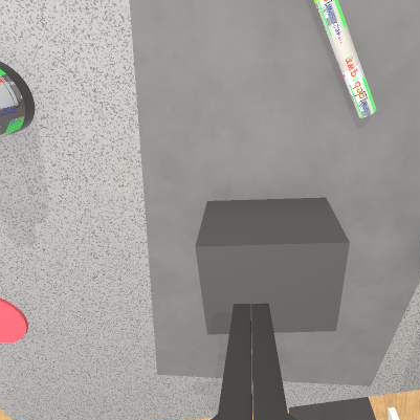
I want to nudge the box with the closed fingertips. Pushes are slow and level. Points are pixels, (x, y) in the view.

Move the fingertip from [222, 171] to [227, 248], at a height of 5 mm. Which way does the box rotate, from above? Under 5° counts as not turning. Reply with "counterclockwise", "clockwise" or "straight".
counterclockwise

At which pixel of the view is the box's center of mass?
[269, 263]
